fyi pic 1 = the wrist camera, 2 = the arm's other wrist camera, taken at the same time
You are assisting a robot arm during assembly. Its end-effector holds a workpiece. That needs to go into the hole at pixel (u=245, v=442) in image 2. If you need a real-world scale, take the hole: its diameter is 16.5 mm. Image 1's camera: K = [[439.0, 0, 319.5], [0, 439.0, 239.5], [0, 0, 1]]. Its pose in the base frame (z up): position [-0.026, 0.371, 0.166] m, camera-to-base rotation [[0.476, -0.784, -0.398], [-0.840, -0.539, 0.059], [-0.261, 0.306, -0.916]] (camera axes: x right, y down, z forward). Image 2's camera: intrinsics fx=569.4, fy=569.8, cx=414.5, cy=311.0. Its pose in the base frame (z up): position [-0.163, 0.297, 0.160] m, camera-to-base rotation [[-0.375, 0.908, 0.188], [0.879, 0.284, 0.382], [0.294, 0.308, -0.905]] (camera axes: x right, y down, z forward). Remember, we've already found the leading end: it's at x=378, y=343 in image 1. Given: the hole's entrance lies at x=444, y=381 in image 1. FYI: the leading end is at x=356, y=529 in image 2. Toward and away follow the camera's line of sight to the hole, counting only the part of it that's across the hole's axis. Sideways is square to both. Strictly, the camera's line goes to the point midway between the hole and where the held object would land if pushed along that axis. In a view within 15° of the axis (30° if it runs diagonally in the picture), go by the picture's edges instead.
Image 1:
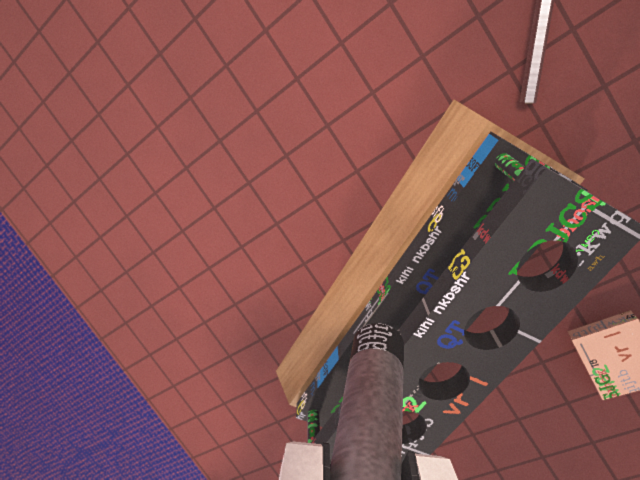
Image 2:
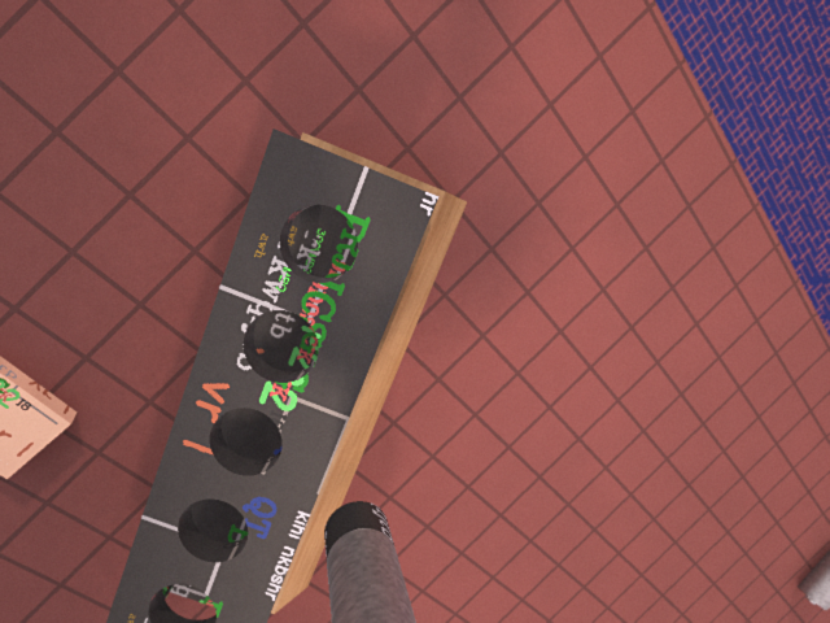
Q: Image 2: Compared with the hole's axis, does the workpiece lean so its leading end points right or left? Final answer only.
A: left
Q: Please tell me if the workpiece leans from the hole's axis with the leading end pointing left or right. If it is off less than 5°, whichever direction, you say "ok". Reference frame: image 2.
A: left
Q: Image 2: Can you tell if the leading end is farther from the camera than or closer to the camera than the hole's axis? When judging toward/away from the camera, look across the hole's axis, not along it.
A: farther
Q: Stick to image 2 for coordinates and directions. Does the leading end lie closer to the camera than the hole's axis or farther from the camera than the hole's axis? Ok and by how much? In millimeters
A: farther, 7 mm
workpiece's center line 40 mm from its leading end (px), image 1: x=365, y=468
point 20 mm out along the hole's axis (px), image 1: x=463, y=435
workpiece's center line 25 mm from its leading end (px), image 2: x=370, y=607
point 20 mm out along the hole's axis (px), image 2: x=214, y=486
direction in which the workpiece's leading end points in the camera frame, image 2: [-0.20, -0.20, 0.96]
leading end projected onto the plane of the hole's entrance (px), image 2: x=358, y=516
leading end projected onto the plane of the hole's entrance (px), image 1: x=375, y=330
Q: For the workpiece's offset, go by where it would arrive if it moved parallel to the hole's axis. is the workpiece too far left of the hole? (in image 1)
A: yes
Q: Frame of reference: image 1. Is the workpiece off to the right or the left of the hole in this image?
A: The left
